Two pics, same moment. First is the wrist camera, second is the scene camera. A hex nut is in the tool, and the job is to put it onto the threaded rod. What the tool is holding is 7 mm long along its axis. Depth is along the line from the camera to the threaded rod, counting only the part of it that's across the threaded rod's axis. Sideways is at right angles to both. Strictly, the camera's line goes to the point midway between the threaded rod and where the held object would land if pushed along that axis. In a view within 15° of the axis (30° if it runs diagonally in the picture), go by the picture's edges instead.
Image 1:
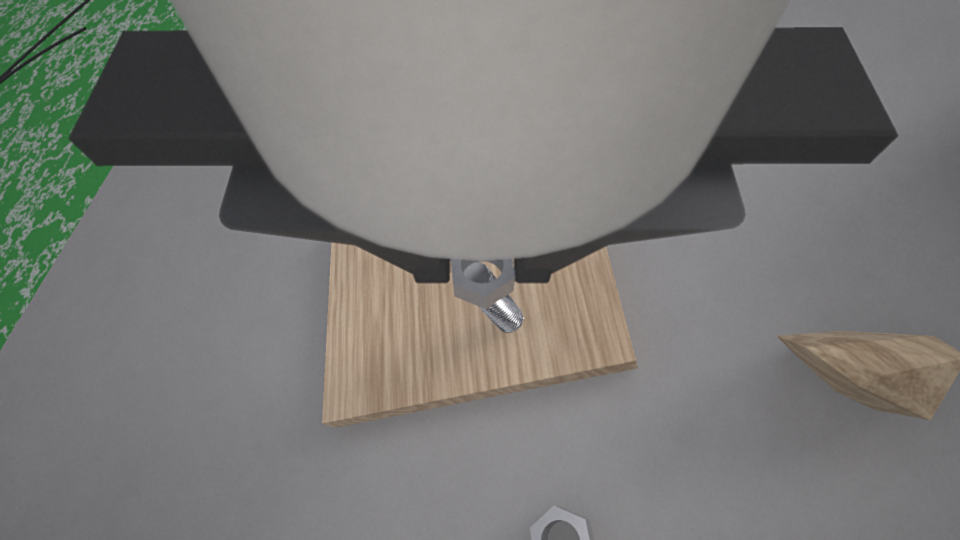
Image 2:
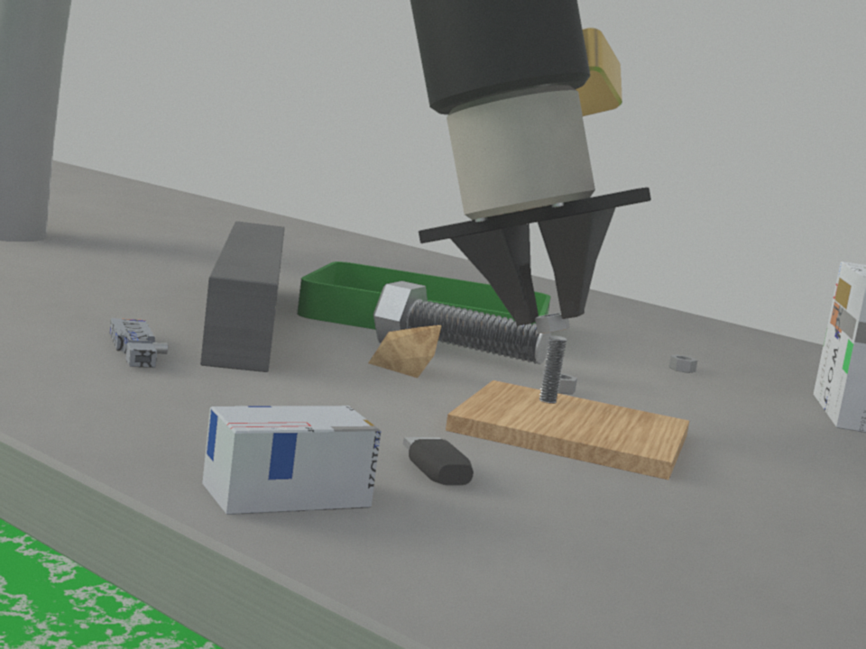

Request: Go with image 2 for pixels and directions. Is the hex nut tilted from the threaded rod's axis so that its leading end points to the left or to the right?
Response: right

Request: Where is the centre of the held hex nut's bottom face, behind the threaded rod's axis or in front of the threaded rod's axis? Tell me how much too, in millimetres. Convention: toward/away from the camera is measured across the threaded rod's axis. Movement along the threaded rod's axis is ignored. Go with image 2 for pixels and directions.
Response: 3 mm behind

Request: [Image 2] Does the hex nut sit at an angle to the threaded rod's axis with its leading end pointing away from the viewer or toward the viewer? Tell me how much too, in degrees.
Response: 5° toward
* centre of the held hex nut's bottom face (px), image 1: (482, 279)
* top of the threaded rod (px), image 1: (473, 276)
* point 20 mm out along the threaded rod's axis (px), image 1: (437, 233)
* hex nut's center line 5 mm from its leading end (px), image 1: (482, 268)
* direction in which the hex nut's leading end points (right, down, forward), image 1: [0.01, 0.47, 0.88]
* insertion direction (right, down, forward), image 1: [0.34, 0.43, 0.84]
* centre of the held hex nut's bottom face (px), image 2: (554, 330)
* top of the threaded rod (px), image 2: (557, 337)
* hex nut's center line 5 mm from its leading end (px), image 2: (551, 319)
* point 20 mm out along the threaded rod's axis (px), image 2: (565, 292)
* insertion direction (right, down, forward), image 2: [-0.13, 0.97, 0.19]
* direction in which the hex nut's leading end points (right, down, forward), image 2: [0.18, 0.98, 0.07]
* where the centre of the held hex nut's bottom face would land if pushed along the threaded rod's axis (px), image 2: (553, 335)
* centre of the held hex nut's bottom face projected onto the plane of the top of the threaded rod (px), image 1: (485, 283)

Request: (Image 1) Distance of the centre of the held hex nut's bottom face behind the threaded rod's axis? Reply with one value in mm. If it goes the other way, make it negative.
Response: -3

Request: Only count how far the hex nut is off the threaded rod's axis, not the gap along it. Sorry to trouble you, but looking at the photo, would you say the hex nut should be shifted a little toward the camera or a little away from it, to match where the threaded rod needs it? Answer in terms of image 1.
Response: away
